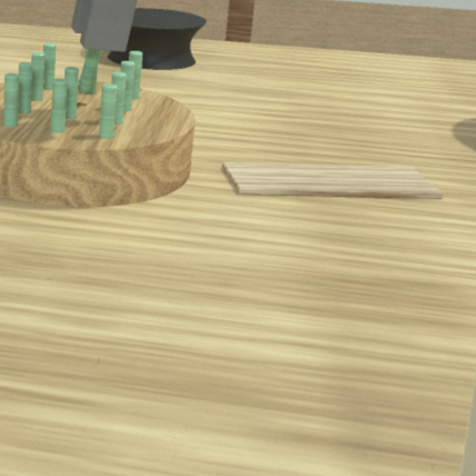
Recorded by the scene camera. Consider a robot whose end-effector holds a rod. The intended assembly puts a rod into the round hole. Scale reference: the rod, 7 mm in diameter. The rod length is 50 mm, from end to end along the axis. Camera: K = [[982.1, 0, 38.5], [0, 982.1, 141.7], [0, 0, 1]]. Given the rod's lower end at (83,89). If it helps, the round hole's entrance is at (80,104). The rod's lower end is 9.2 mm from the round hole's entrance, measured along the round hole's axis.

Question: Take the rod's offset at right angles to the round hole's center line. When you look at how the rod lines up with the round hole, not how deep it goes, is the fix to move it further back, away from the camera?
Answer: Yes

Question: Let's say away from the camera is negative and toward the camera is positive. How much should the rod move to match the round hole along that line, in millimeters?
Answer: -3.3 mm

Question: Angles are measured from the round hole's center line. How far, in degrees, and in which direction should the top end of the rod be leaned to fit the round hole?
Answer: 10.0° to the left

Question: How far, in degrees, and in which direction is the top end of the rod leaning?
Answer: 10.0° to the right

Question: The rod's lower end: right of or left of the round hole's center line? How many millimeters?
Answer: Right, 1.3 mm

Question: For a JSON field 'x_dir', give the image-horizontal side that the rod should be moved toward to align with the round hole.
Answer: left

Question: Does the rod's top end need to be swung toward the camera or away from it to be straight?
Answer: The top end needs to be swung away from the camera.

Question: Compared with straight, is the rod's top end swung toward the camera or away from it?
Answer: The top end is swung toward the camera.
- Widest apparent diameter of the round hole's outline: 14 px
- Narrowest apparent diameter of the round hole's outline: 4 px
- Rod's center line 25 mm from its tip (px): (94,53)
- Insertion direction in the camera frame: [-0.04, 0.95, 0.32]
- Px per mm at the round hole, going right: 1.9
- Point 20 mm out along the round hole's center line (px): (82,67)
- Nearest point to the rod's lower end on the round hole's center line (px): (81,87)
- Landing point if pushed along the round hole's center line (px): (82,106)
